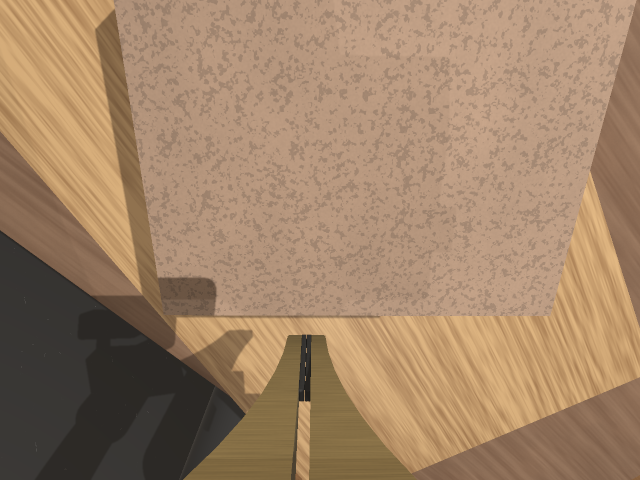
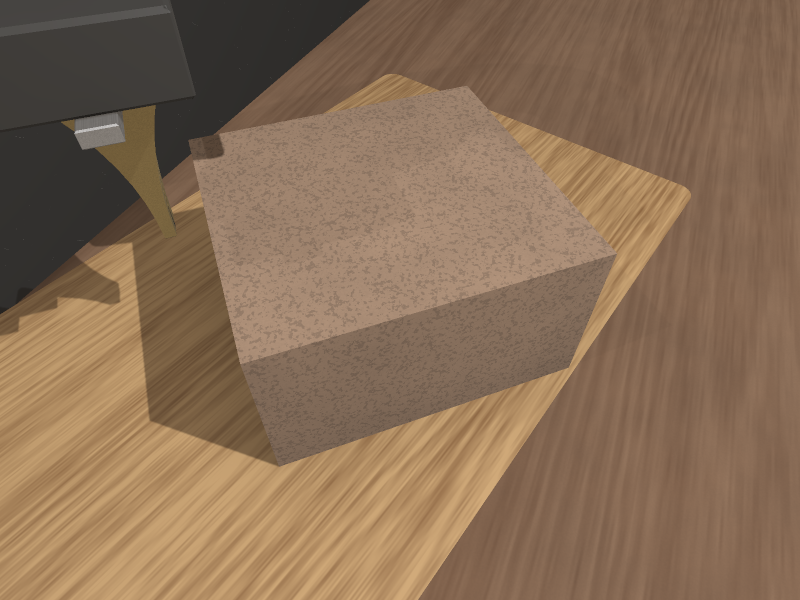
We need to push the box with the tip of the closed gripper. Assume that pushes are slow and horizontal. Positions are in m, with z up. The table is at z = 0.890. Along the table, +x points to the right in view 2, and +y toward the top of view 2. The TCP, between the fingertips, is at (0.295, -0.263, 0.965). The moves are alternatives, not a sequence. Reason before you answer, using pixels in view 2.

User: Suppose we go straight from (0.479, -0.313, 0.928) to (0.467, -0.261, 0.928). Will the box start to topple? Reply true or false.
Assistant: Center of mass: (382, 256)
Path: (578, 367) to (531, 280)
The push is 0.038 m up, and the edge of the base is 0.080 m past the center of mass.
Tipping takes table friction over about 2.1, and most tables have less.
Answer: false

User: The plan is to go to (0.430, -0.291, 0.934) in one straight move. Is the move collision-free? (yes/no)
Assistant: Path of the gripper's tip: (170, 228) to (466, 319)
Height above the table: 0.075 m to 0.044 m
After 0.018 m, a finger hits the box at (209, 224).
Answer: no

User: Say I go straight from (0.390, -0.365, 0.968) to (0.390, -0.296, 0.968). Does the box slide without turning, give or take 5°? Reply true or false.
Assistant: Center of mass: (382, 256)
Path: (371, 430) to (378, 277)
The line of the push goes through the center of mass.
That leaves almost no lever to turn it.
Answer: true

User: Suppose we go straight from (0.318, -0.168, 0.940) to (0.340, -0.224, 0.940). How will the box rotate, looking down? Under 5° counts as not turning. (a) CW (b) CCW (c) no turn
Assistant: Center of mass: (382, 256)
Path: (264, 150) to (287, 213)
Looking along the push, its line passes 0.039 m right of the center of mass.
Pushing on the right turns it counterclockwise.
Answer: b

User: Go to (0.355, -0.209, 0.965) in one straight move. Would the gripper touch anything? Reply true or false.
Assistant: Path of the gripper's tip: (170, 228) to (313, 156)
Height above the table: 0.075 m to 0.075 m
After 0.016 m, a finger hits the box at (204, 200).
Answer: true

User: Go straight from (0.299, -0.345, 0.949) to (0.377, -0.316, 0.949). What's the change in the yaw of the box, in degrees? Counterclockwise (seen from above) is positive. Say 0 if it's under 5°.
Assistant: Center of mass: (382, 256)
Path: (133, 405) to (344, 342)
Looking along the push, its line passes 0.058 m right of the center of mass.
Pushing on the right turns it counterclockwise.
Answer: 14
